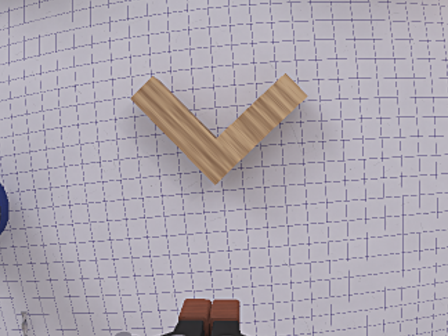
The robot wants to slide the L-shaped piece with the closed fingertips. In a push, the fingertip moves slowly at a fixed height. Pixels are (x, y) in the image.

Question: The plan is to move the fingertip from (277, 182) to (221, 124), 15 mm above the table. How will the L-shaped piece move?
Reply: It slides along with almost no turn.
